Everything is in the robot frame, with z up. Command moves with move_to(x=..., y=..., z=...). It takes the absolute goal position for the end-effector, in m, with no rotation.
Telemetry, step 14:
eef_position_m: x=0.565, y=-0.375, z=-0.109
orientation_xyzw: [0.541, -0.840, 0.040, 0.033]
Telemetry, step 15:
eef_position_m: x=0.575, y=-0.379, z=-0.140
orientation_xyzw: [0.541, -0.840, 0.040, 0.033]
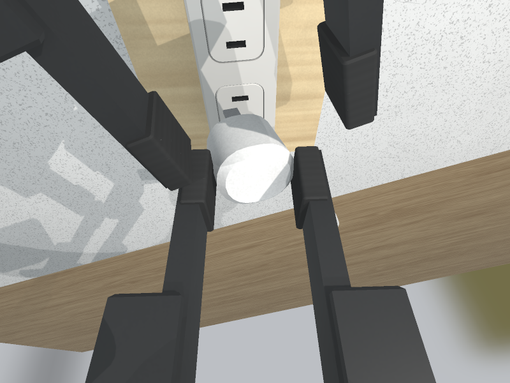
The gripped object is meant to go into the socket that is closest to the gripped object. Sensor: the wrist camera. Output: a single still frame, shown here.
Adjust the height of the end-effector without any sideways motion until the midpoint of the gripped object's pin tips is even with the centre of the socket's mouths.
move_to(x=0.575, y=-0.379, z=-0.147)
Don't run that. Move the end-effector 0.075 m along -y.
move_to(x=0.575, y=-0.454, z=-0.140)
